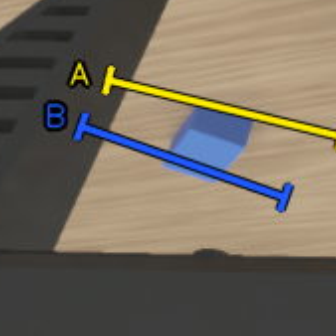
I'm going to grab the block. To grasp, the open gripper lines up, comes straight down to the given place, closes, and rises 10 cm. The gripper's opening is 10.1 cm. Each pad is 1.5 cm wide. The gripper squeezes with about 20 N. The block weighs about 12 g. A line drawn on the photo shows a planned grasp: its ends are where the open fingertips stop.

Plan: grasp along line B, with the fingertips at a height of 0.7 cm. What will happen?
It's held firmly, and lifts cleanly.
